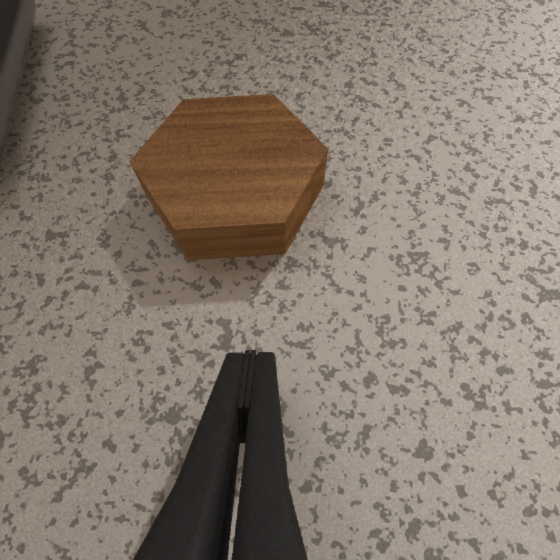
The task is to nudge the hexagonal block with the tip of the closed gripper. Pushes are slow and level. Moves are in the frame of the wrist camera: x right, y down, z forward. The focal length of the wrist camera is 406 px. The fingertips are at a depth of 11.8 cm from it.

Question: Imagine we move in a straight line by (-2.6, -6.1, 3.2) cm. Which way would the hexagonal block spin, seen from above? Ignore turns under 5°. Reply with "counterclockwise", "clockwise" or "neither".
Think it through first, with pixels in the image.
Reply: The push goes from (251, 366) to (188, 183).
In the image, it goes mostly up.
The center of mass is at (232, 174). Projected to the push's height, it's at (231, 167).
The push's line passes left of the center of mass.
Pushing up, left of the center of mass, turns it clockwise.
Answer: clockwise

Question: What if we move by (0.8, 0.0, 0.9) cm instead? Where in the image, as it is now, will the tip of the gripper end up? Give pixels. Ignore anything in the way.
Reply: (279, 360)

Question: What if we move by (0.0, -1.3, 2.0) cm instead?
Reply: (255, 315)
